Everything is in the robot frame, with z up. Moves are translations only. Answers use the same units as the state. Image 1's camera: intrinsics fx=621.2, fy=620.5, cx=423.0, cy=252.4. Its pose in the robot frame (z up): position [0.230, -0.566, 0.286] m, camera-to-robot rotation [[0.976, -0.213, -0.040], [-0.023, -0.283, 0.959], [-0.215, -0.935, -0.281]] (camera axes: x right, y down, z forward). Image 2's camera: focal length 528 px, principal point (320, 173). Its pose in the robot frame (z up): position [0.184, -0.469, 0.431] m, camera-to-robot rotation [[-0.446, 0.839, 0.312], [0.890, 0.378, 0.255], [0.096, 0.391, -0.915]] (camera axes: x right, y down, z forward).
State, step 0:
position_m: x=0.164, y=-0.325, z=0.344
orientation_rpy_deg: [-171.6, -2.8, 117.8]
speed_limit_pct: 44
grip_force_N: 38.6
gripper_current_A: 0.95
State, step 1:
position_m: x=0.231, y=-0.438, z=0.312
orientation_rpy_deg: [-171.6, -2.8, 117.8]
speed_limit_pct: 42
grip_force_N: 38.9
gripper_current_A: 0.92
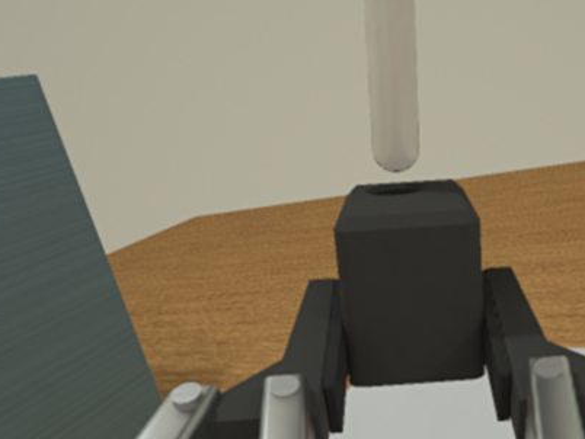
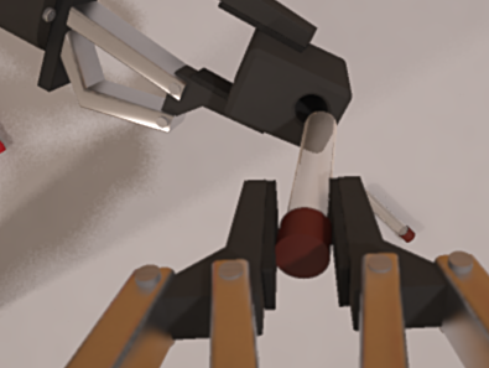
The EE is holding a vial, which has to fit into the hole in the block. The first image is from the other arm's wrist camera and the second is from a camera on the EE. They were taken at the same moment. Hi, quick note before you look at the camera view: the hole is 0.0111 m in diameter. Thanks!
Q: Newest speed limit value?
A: 42%

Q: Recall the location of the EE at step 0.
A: x=0.164, y=-0.325, z=0.344
